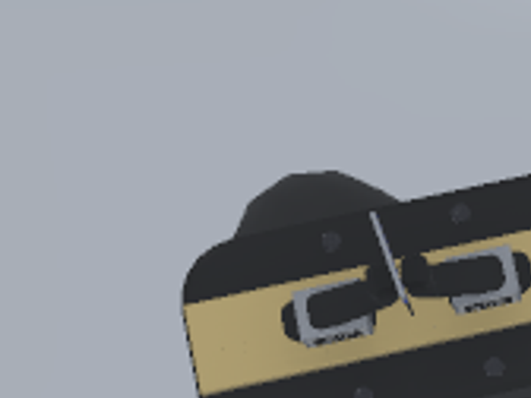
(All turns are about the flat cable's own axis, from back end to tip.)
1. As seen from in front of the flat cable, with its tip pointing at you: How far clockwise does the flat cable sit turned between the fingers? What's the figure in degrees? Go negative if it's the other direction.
-8
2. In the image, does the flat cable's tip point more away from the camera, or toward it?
toward
